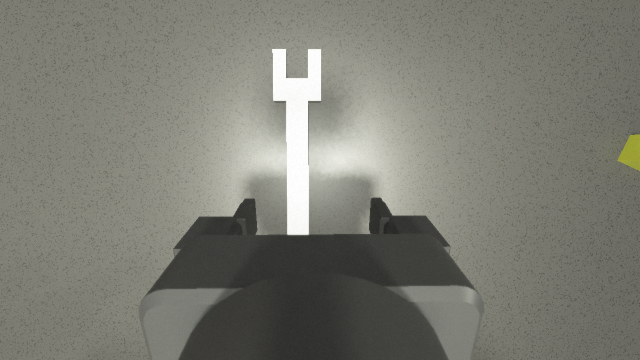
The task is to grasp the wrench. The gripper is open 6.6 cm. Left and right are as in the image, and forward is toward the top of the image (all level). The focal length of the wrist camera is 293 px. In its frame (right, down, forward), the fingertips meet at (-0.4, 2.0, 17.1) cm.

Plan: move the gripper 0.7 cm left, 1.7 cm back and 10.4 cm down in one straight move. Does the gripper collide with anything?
Yes.

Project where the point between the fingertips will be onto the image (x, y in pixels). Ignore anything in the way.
(305, 211)

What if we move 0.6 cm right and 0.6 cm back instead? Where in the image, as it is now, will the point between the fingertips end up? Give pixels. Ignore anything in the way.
(324, 223)

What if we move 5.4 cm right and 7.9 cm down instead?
(375, 195)

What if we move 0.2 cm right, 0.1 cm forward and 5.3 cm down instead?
(315, 199)

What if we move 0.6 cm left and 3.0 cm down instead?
(303, 205)

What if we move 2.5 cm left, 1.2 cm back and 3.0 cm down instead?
(276, 223)

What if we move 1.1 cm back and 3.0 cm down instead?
(313, 222)

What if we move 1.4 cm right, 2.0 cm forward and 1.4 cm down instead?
(335, 179)

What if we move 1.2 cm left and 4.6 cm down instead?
(296, 202)
